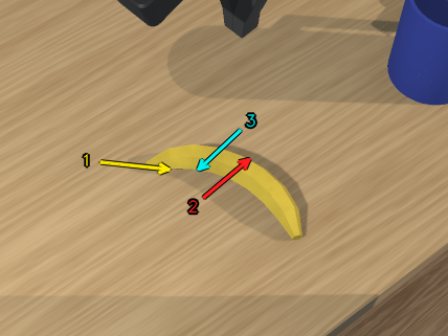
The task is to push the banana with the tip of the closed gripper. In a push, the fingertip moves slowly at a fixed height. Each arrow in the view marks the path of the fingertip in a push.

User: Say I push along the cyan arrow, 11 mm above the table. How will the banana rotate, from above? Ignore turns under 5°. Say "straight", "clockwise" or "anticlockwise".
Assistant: anticlockwise
